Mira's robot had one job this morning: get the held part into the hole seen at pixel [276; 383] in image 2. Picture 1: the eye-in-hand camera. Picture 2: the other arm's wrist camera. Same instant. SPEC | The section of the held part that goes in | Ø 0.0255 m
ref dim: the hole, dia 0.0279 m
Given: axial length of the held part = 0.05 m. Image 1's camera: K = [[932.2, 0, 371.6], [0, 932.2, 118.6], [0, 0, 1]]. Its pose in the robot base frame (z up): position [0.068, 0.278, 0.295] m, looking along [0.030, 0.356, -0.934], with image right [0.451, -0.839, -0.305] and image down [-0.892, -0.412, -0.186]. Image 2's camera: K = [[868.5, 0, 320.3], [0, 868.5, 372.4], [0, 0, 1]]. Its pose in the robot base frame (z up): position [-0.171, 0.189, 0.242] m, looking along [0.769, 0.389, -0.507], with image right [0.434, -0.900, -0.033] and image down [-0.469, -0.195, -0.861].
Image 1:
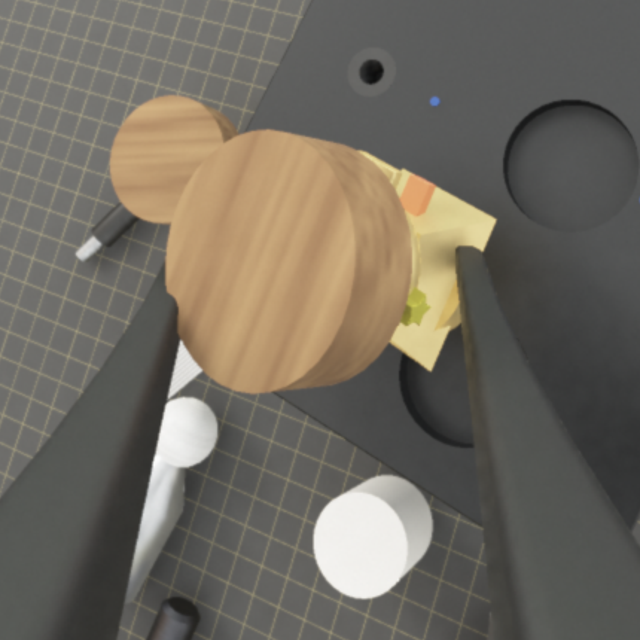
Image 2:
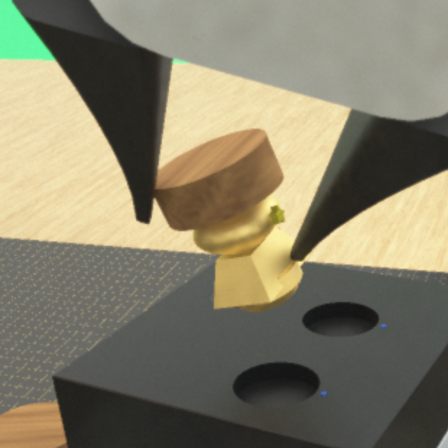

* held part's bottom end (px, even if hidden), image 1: (435, 268)
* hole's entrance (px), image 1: (463, 377)
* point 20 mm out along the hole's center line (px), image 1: (440, 385)
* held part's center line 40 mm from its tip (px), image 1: (295, 260)
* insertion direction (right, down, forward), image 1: [0.31, 0.19, 0.93]
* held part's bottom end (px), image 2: (270, 296)
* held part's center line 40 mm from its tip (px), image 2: (220, 186)
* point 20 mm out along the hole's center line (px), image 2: (272, 328)
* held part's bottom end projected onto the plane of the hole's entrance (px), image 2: (274, 351)
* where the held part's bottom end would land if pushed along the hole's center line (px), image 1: (458, 271)

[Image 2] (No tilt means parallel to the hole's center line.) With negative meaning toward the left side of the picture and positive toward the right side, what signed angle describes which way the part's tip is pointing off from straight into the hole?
+19°

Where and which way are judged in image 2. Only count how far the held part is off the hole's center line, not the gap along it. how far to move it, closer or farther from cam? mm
closer, 22 mm

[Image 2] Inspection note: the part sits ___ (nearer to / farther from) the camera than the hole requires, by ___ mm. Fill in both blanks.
Farther from, 22 mm

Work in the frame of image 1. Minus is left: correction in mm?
1 mm

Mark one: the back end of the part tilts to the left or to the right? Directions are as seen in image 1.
left

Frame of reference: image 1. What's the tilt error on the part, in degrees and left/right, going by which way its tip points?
19° right
